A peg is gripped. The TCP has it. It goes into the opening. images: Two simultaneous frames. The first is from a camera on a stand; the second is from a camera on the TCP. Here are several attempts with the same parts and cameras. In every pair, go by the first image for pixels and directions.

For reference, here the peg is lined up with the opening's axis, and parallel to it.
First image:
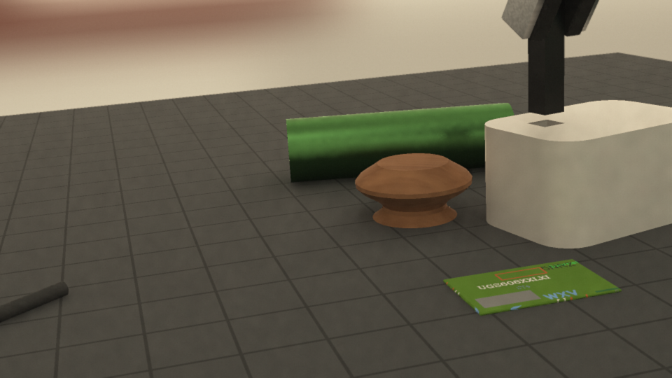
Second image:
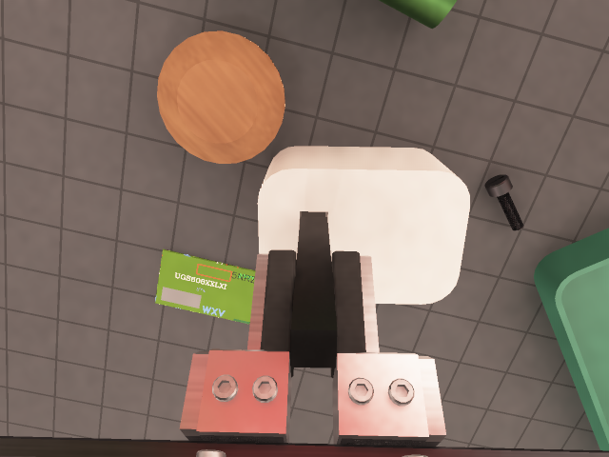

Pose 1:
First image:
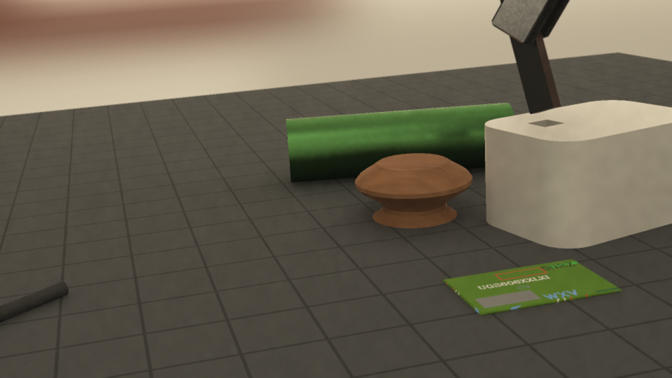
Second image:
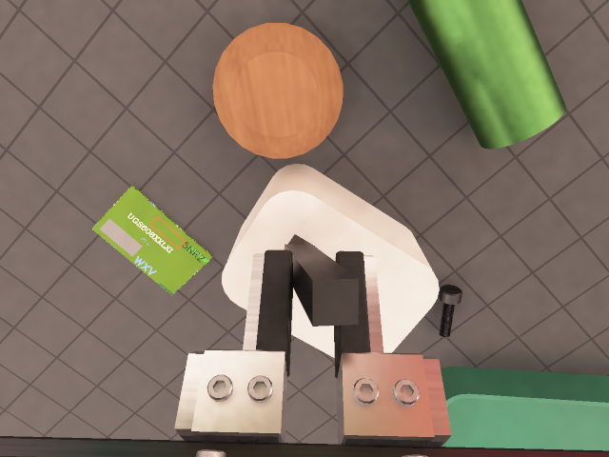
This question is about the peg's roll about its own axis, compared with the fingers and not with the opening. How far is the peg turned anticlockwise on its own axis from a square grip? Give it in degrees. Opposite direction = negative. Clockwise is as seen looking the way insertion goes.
1

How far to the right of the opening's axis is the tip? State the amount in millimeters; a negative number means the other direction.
-0.2

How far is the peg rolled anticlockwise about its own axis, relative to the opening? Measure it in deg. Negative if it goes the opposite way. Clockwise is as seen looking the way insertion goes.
32

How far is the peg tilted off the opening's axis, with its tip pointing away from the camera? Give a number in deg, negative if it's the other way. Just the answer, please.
-13

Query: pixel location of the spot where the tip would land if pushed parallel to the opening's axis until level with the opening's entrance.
(545, 123)

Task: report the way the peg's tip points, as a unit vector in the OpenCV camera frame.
[0.25, 0.97, -0.02]

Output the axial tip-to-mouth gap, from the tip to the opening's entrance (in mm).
4.8

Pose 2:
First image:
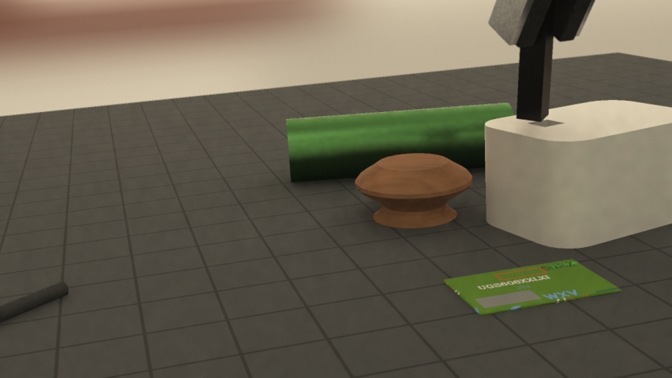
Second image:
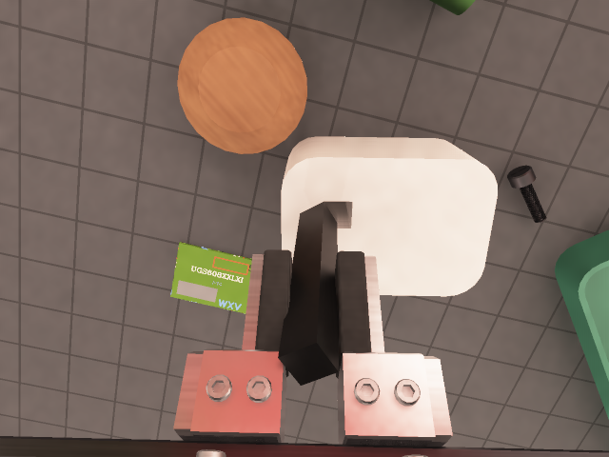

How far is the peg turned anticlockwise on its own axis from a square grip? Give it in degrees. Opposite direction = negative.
31

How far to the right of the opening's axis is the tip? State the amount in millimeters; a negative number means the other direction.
-4.8

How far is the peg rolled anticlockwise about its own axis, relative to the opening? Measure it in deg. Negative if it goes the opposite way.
31

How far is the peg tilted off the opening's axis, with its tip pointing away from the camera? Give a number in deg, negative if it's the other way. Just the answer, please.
7

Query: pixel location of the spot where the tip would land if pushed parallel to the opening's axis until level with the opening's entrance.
(532, 125)

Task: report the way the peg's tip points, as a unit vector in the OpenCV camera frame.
[0.04, 0.92, 0.39]

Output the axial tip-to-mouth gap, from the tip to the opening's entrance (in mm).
3.4
